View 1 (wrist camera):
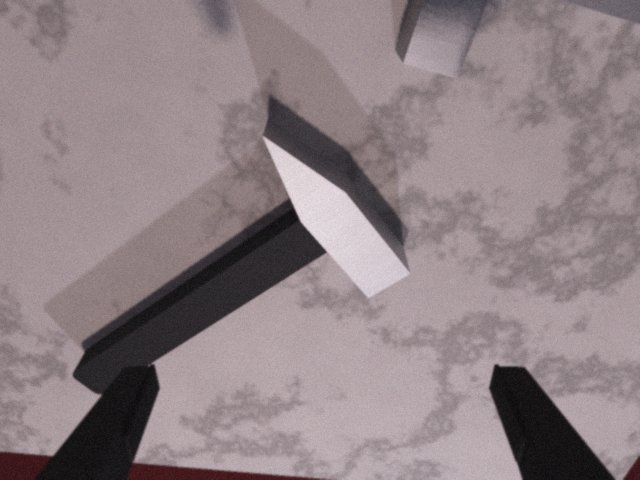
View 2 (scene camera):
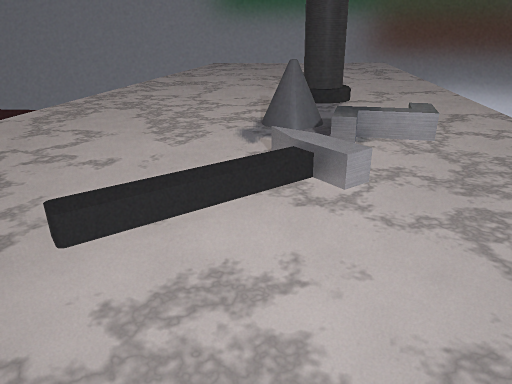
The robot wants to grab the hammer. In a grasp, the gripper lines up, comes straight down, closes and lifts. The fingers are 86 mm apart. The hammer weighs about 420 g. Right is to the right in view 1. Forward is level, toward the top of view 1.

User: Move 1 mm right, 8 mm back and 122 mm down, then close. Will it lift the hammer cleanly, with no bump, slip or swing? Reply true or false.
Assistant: true

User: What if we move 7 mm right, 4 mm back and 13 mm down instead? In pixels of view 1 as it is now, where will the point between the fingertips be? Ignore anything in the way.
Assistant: [347, 353]

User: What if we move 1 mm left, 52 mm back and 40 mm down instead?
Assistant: [320, 396]

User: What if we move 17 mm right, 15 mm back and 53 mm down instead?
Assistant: [371, 297]

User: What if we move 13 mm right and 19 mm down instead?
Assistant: [369, 326]
